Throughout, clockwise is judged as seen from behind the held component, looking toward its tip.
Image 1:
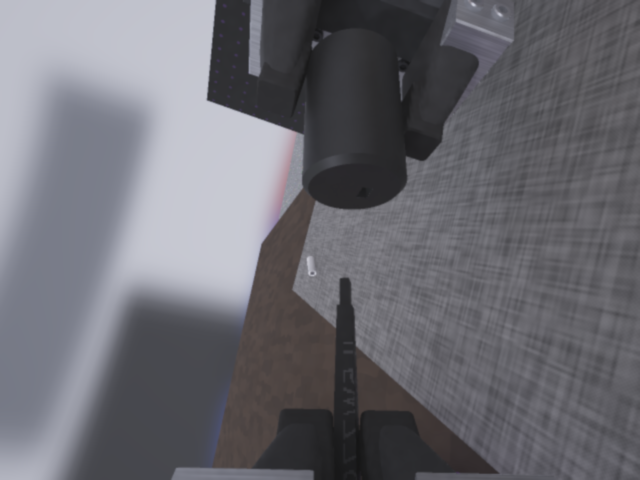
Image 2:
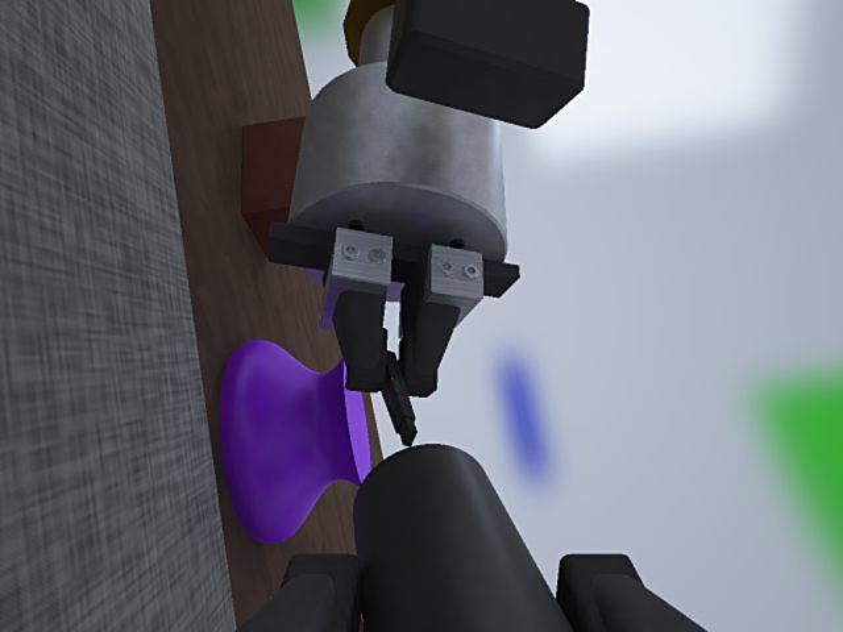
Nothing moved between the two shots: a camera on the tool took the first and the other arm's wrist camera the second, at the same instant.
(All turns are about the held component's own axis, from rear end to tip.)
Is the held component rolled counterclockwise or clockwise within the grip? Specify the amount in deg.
counterclockwise, 12°
